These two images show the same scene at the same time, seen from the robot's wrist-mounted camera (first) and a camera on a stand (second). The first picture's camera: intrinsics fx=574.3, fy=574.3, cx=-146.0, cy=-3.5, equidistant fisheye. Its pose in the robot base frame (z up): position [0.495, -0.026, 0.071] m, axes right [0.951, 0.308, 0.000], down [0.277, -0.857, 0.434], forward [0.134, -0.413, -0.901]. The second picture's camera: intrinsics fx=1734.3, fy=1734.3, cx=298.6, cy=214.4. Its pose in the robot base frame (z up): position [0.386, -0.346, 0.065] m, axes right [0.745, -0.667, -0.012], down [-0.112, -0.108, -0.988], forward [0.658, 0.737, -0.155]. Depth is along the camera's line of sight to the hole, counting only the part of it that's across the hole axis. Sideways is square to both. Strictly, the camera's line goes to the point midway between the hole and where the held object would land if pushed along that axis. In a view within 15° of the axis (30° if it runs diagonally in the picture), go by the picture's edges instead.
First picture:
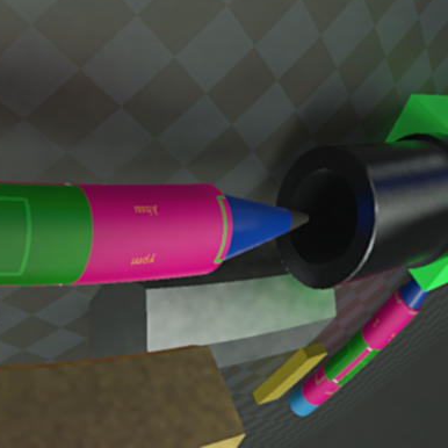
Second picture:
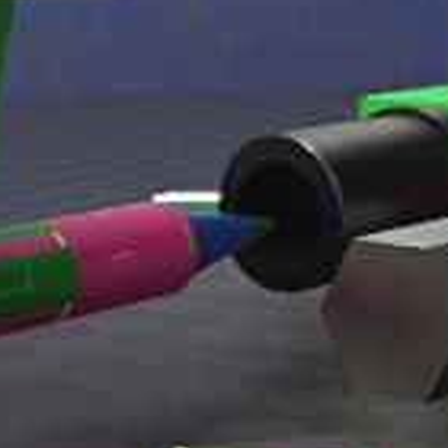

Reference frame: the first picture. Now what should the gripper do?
Move the gripped marker 1.8 mm to the near side. Then push it straight in.
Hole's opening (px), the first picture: (321, 217)
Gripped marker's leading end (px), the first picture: (305, 218)
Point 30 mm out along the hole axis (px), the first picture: (233, 228)
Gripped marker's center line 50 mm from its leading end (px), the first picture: (135, 232)
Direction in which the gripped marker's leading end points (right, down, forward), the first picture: [0.99, 0.12, 0.06]
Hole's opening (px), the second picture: (278, 214)
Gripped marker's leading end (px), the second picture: (270, 224)
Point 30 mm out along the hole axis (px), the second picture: (183, 234)
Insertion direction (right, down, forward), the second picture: [0.61, -0.13, 0.78]
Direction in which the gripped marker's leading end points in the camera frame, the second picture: [0.62, -0.13, 0.78]
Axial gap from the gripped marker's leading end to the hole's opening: 3.9 mm
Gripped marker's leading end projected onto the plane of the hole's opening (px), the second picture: (282, 222)
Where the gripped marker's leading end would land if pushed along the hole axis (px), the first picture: (315, 216)

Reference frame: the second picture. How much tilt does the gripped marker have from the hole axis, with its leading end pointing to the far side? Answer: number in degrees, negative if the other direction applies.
0
